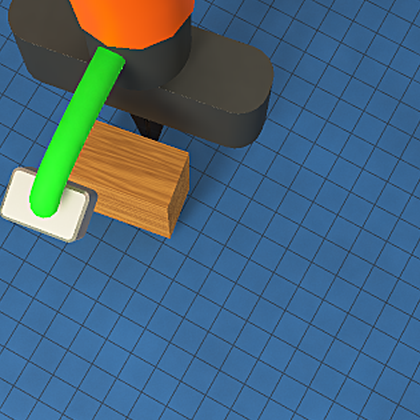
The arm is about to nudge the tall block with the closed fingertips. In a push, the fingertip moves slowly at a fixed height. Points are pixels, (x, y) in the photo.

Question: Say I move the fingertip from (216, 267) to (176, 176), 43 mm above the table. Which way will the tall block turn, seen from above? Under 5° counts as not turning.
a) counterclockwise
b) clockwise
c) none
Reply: a
